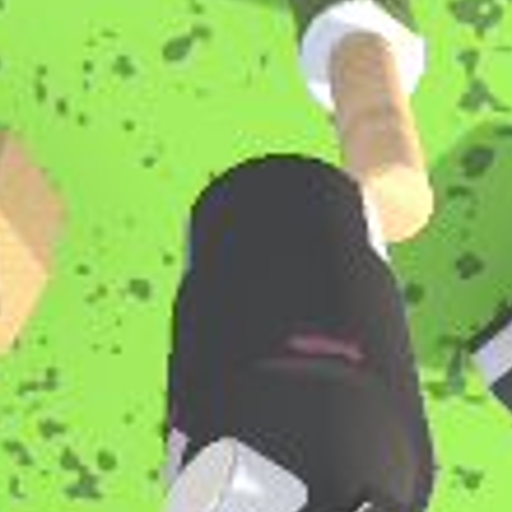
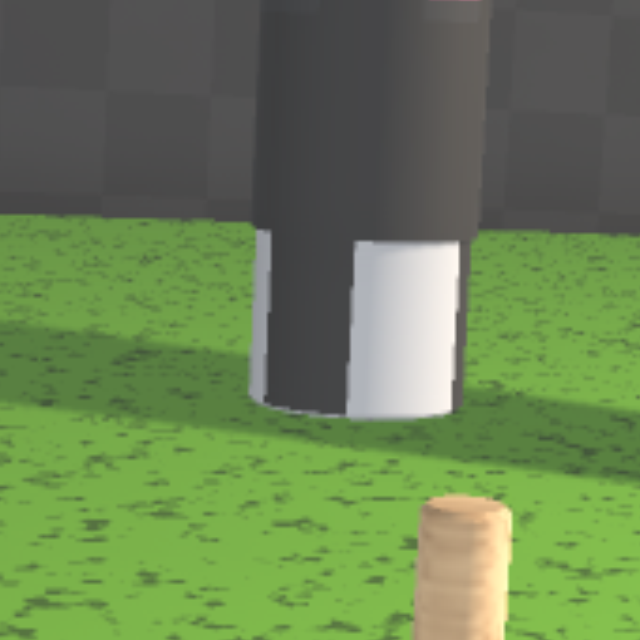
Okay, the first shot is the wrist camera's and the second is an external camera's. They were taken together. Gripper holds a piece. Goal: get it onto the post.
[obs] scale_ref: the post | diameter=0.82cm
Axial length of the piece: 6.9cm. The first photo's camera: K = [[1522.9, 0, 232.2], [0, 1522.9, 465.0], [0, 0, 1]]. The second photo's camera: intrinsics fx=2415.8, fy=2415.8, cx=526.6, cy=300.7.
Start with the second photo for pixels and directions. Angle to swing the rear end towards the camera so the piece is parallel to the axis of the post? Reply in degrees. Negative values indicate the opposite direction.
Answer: 1
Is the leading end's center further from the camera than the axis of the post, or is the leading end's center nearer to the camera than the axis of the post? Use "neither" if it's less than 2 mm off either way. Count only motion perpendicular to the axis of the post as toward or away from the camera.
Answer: nearer
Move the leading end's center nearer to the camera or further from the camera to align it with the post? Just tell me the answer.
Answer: further
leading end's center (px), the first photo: (282, 246)
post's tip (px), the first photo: (390, 206)
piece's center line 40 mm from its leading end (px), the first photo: (299, 494)
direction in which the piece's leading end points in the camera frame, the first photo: [0.00, -0.55, 0.83]
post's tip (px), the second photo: (466, 504)
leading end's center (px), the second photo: (356, 401)
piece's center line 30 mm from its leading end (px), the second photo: (373, 52)
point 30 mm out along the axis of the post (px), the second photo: (487, 165)
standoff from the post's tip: 9.3 mm
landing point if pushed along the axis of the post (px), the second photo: (350, 506)
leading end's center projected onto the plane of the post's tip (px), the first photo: (279, 203)
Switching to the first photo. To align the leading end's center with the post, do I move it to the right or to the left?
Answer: right
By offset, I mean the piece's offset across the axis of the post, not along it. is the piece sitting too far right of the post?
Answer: no
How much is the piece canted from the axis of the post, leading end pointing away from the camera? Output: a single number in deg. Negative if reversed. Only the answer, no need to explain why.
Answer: 1
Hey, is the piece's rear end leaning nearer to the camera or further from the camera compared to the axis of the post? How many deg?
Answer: nearer, 1°
